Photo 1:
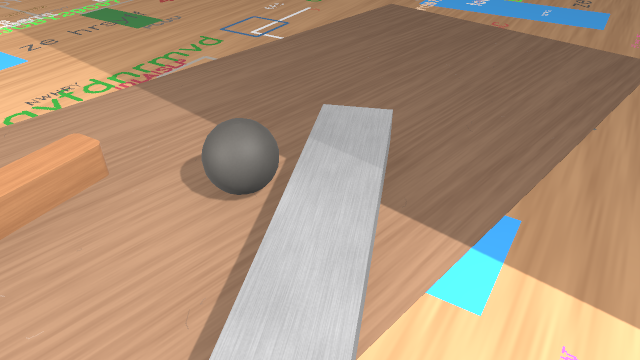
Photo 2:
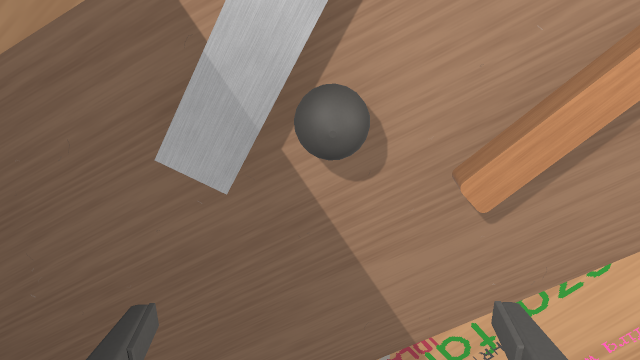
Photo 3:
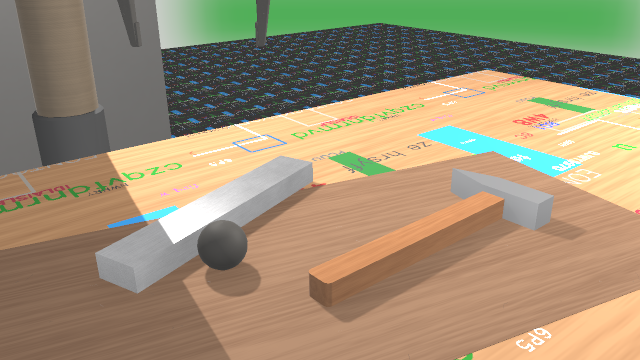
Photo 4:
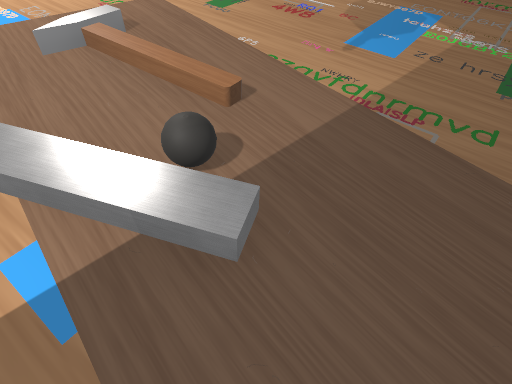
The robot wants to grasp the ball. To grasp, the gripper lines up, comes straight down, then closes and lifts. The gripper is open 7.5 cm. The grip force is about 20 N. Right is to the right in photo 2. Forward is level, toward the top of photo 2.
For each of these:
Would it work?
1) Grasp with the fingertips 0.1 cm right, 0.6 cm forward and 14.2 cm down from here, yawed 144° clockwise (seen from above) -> Yes
